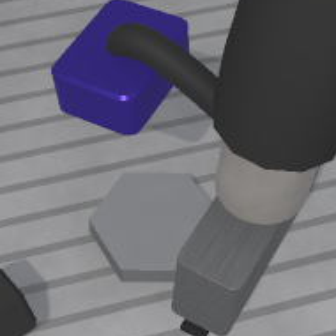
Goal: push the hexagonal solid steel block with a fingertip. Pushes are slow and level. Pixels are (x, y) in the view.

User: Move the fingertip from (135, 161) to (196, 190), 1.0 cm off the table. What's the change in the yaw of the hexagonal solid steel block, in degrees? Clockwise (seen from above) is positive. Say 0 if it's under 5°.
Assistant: 23
